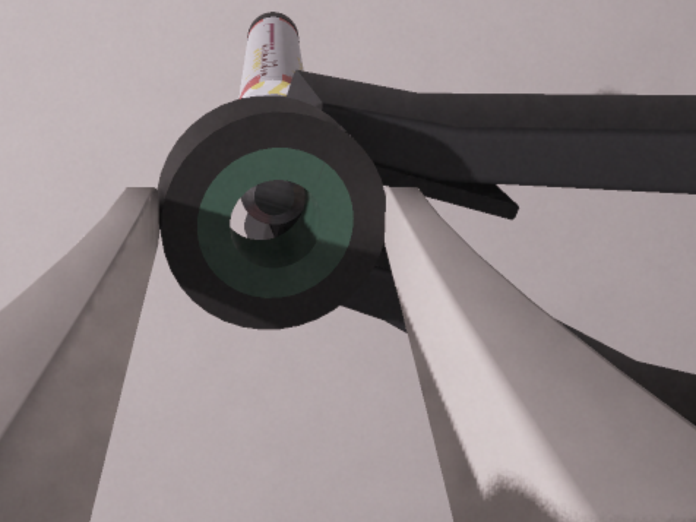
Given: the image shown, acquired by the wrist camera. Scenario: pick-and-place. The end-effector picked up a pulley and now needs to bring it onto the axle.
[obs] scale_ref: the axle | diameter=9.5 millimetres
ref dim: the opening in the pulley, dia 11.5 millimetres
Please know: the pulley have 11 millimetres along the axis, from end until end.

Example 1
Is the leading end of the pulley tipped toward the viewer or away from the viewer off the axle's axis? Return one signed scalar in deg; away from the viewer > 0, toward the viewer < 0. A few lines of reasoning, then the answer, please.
Leading end at (262, 199)
10 mm back along its center line: (275, 222)
If it were straight, that would be at (262, 222)
The difference has a component of 0.2 px away from the viewer
At about 7.64 px/mm, that's 0.2 / 7.64 = 0.0 mm
Its back end leans asin(0.0 / 10) = 0° that way
Answer: 0

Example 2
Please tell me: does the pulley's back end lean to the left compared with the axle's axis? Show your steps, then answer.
Leading end at (262, 199)
10 mm back along its center line: (275, 222)
If it were straight, that would be at (262, 222)
The difference has a component of 13.1 px to the right
At about 8.06 px/mm, that's 13.1 / 8.06 = 1.6 mm
Its back end leans asin(1.6 / 10) = 9° that way, so its leading end points to the left
Answer: No
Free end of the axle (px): (274, 196)
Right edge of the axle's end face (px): (294, 196)
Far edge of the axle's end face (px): (274, 215)
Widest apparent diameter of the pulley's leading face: 212 px
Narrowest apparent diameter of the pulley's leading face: 200 px
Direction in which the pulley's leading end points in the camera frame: [-0.16, -0.31, 0.94]
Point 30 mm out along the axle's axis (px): (275, 277)
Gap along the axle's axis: 2.3 mm
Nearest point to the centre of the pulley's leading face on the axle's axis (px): (274, 201)
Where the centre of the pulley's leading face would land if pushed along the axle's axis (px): (262, 194)
